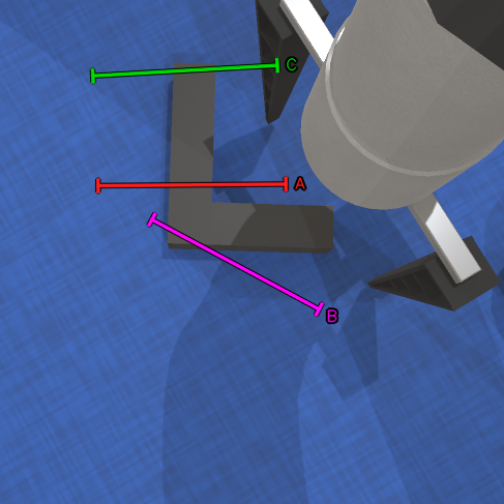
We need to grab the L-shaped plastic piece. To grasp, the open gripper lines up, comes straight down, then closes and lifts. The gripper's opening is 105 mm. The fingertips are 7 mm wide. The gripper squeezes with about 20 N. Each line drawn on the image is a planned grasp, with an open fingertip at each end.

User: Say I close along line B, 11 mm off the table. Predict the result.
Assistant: A finger catches its edge, and pushes it aside.
